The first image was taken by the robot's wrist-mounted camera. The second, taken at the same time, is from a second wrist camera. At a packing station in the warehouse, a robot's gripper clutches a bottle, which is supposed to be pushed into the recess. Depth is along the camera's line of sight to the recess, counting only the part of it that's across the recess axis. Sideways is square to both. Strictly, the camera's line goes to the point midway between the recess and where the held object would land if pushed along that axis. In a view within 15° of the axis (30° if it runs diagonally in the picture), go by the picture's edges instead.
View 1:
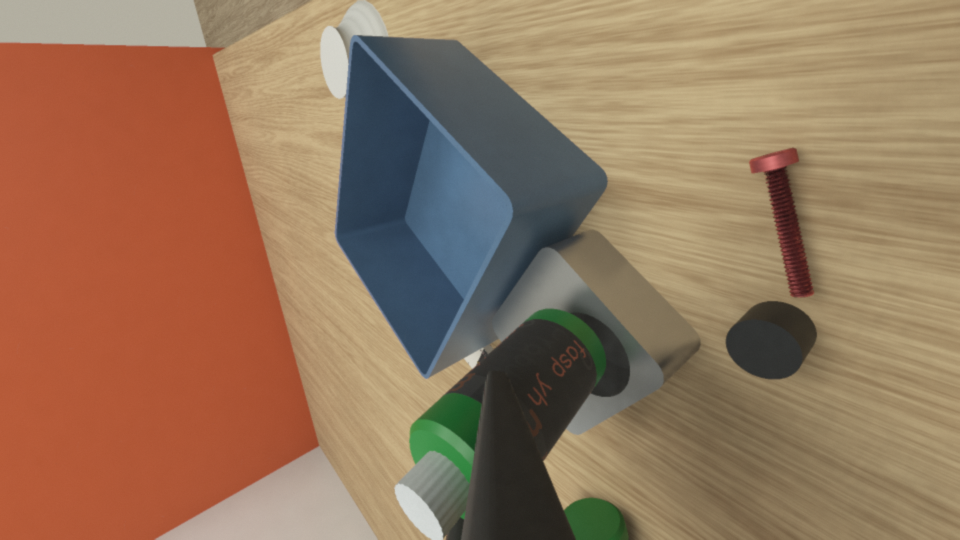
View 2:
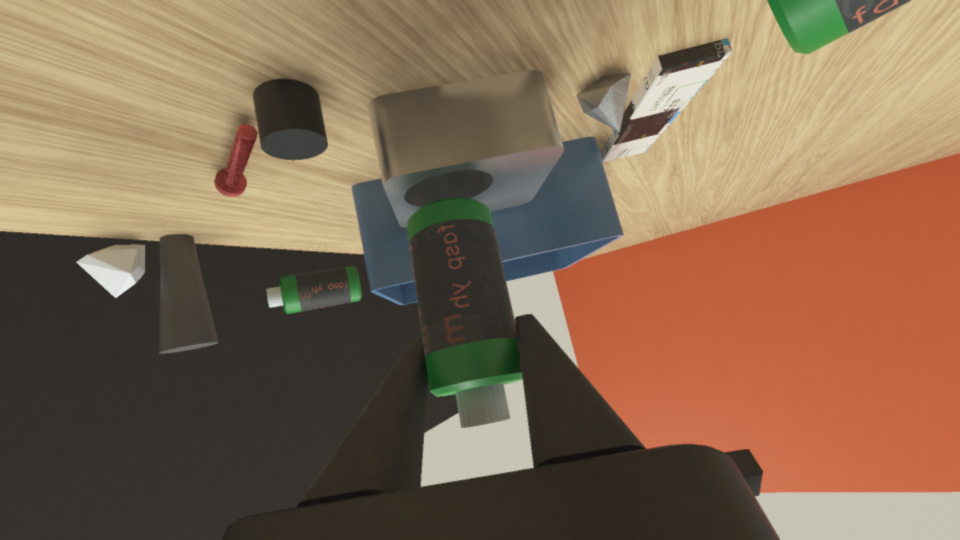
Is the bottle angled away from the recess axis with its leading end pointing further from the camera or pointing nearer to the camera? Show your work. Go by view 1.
If it were straight, the bottle would be seen about 48° from end-on
It's seen about 45° from end-on
Its rear end leans 48 - 45 = 3° nearer to the camera, so its leading end points further from the camera
So: further

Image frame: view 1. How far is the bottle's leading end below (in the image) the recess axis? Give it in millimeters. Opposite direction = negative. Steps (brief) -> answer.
Leading end at [564, 345], recess at [587, 354]
Gap along the axis ≈ 8.6 mm
Pushed straight in, it lands at [577, 337]
Its miss has a component of 20.5 px toward the top of the picture
Scale that way ≈ 2.56 px/mm
Offset = 20.5 / 2.56 = 8.0 mm
So: -8.0

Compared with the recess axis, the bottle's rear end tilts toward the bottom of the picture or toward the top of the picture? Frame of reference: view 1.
down

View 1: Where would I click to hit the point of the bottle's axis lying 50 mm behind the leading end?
[490, 429]

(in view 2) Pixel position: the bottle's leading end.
[448, 216]

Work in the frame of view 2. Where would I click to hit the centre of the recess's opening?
[449, 190]

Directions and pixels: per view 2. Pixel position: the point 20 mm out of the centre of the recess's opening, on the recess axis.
[460, 237]

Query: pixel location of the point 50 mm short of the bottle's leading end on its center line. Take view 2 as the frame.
[469, 333]

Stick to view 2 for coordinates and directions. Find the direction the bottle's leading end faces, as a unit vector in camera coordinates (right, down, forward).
[-0.18, -0.93, 0.33]

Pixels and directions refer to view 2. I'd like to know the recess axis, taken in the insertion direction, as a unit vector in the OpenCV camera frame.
[-0.22, -0.96, 0.15]

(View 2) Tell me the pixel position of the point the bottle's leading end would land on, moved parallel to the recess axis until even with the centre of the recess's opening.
[444, 197]

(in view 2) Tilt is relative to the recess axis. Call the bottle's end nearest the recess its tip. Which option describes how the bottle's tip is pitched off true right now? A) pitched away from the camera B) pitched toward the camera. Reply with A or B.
A
